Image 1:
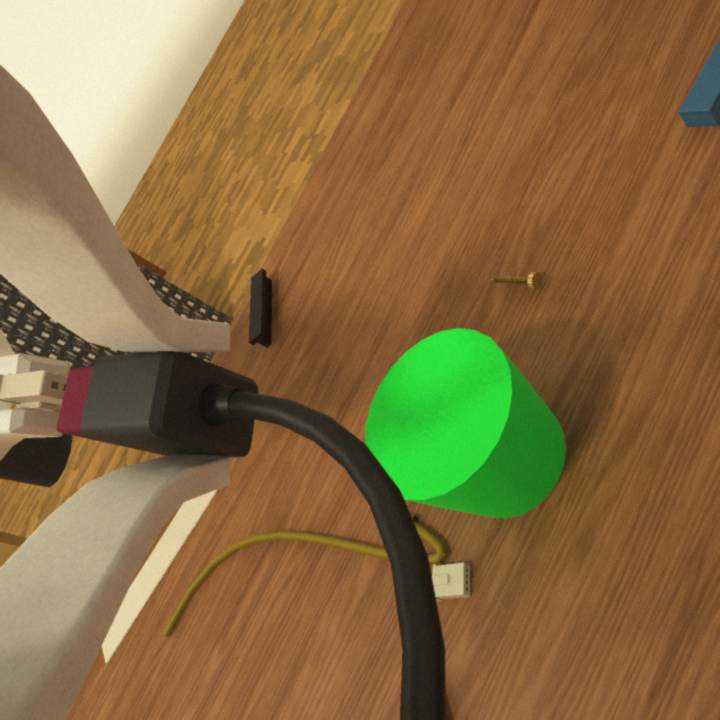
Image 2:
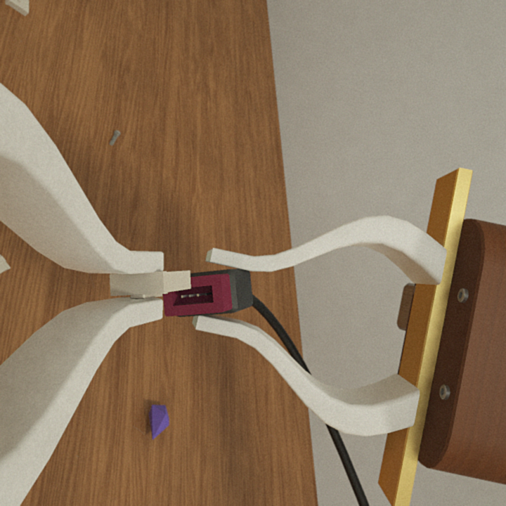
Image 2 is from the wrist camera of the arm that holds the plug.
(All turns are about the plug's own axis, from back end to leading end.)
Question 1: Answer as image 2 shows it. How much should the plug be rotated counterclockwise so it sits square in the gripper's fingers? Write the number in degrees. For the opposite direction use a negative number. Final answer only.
-4
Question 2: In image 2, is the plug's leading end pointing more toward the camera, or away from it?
Away
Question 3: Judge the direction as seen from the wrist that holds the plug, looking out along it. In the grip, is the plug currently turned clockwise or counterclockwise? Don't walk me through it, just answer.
Counterclockwise
